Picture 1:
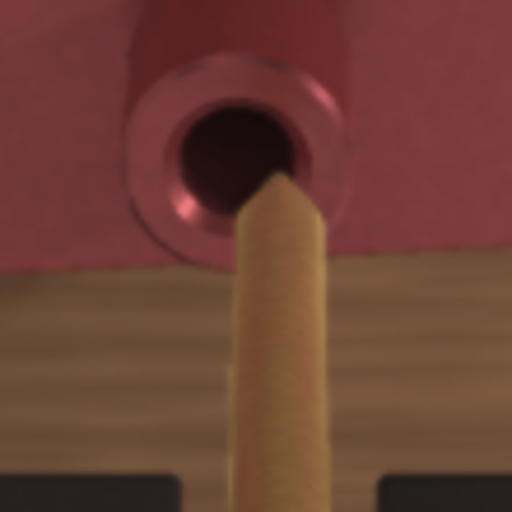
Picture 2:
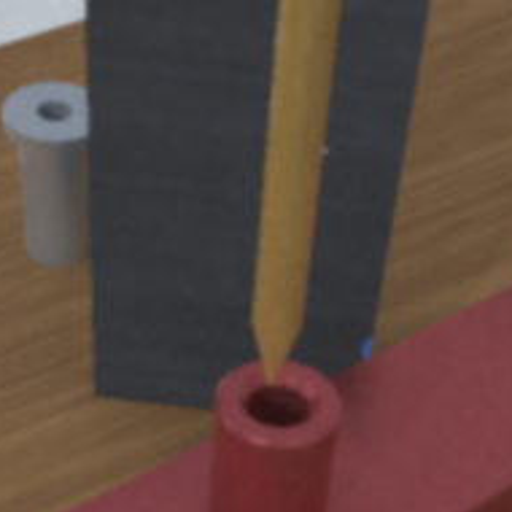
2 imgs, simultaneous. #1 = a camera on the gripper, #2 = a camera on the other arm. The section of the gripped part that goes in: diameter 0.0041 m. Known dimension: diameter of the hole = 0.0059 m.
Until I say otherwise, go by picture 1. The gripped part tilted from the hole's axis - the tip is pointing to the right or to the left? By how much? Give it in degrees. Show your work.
Tip at [279, 178]
30 mm back along its center line: [279, 466]
If it were straight, that would be at [279, 466]
The difference has a component of 0.0 px to the left
At about 24.55 px/mm, that's 0.0 / 24.55 = 0.0 mm
Its rear end leans asin(0.0 / 30) = 0° that way
Answer: 0 degrees
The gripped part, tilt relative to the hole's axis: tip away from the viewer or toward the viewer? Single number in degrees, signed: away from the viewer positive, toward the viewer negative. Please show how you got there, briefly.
If it were straight, the gripped part would be seen about 23° from end-on
It's seen about 23° from end-on
Its rear end leans 23 - 23 = 0°
Answer: 0
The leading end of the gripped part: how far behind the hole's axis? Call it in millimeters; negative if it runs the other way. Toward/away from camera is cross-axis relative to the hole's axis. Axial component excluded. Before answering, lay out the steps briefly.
Picture 1: tip at [279, 178], hole at [237, 168]
Picture 2: tip at [270, 380], hole at [279, 399]
Let g be the gap along the axis, d the offset away from picture 1's camera, and s the offset to the right in picture 1
s ≈ 2.1 mm
In picture 1 it looks 0.4 mm out along the axis: 0.38 g + 0.92 d - 0.01 s = 0.4
In picture 2 it looks 1.5 mm out along the axis: 0.76 g + 0.5 d - 0.42 s = 1.5
Solving: g = 3.9 mm, d = -1.1 mm
Answer: -1.1
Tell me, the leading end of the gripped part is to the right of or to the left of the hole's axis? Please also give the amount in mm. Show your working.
Tip at [279, 178], hole at [237, 168]
Gap along the axis ≈ 3.8 mm
Pushed straight in, it lands at [279, 148]
Its miss has a component of 41.9 px to the right
Scale that way ≈ 20.45 px/mm
Offset = 41.9 / 20.45 = 2.0 mm
Answer: 2.0 mm right
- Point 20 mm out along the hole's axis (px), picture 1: [232, 344]
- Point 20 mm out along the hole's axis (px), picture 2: [301, 198]
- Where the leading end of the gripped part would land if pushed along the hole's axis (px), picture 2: [267, 414]
